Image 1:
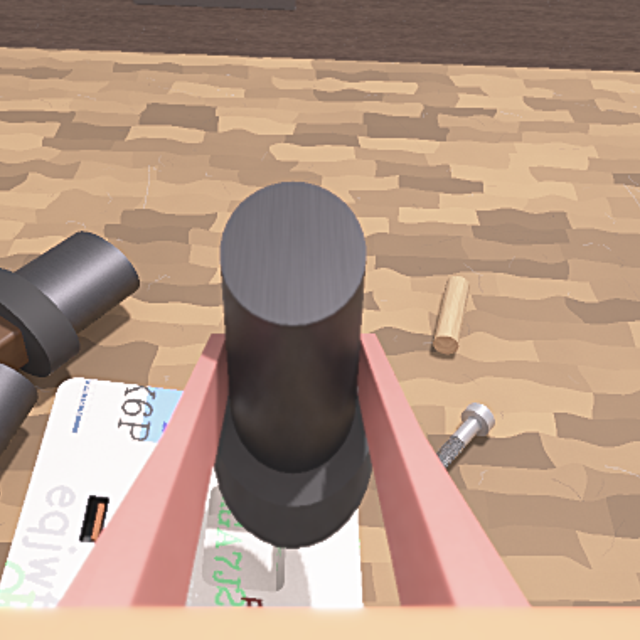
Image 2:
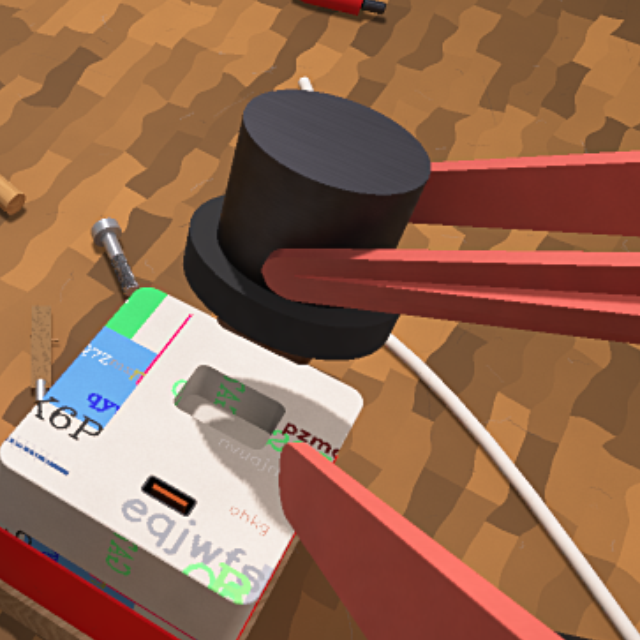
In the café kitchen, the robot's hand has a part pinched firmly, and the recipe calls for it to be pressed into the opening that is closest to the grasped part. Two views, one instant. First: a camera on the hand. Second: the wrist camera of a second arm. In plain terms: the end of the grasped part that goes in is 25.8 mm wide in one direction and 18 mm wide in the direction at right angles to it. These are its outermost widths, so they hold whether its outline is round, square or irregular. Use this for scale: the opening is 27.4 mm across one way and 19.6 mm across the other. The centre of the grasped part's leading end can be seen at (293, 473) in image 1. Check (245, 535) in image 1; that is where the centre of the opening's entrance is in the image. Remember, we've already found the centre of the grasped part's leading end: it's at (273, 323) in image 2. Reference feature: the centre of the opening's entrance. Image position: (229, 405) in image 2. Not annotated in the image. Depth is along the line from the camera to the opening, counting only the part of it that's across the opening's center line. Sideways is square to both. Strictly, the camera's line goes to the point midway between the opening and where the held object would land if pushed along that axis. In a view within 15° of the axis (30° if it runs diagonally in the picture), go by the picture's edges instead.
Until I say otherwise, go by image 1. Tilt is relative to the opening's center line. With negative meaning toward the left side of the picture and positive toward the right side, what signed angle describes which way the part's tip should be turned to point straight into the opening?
-10°
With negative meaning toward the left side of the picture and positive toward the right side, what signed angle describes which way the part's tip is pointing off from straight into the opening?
+10°
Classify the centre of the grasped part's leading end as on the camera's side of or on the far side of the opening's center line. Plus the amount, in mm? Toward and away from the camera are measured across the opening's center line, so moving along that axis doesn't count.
0.5 mm to the camera's side
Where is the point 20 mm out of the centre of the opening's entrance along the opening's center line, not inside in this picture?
(258, 487)
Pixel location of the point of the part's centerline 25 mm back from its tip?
(293, 398)
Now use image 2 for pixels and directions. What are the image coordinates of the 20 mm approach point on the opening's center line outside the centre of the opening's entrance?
(248, 358)
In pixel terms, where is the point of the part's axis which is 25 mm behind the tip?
(294, 262)
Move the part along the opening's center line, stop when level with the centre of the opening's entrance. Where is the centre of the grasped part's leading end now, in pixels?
(245, 394)
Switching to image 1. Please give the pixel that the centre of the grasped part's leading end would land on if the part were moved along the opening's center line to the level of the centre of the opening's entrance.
(271, 545)
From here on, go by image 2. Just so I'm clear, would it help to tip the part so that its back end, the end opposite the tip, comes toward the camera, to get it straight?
No
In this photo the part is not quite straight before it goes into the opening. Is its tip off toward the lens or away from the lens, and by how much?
Away from the lens, 10°
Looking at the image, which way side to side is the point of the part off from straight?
Right
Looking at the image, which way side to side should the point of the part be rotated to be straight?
Left
